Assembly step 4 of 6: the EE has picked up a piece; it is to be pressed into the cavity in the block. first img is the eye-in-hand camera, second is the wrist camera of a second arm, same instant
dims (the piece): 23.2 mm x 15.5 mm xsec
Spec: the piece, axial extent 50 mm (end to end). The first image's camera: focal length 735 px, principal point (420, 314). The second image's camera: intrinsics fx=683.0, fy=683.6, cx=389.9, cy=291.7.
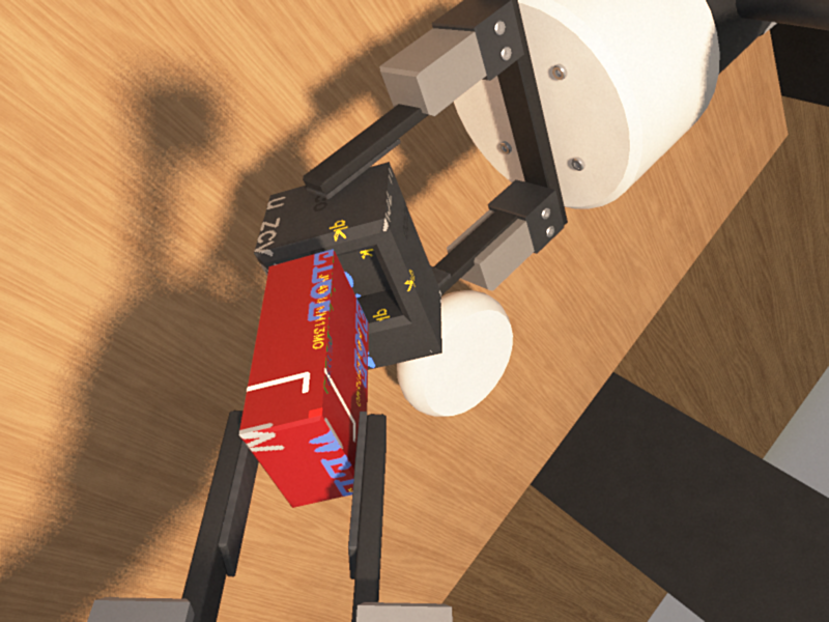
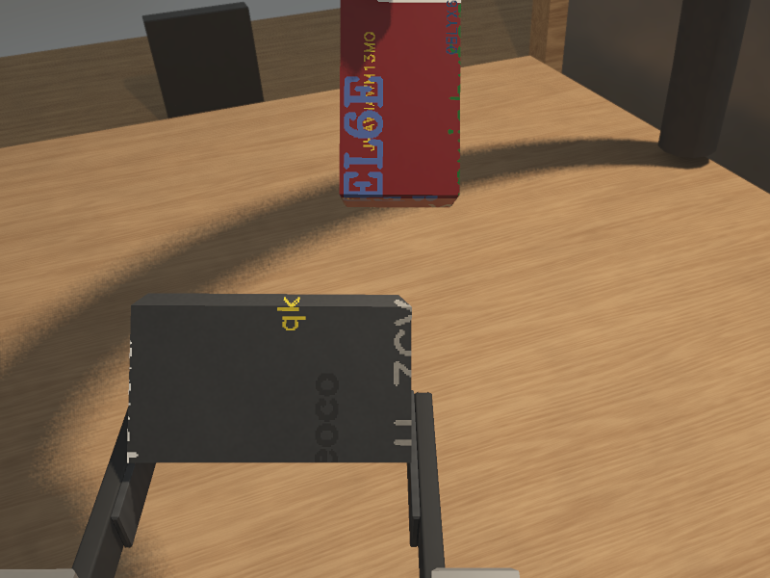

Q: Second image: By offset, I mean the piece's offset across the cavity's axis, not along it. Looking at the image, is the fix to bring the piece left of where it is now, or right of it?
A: The fix is to bring it left.

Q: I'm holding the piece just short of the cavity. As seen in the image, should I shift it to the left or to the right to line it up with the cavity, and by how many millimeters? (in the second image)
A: To the left, 17.8 mm

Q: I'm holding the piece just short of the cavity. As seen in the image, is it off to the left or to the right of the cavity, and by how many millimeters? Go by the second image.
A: To the right, 17.8 mm

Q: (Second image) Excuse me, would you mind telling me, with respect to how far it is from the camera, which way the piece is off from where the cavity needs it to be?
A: Too far from the camera

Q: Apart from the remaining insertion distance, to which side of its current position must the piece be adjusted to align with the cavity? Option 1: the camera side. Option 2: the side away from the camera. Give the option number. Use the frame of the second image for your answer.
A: 1

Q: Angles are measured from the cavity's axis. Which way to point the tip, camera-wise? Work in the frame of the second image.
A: Toward the camera.

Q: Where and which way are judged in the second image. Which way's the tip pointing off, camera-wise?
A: Away from the camera.

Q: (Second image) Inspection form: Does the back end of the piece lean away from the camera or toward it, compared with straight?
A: The back end leans 3° toward the camera.
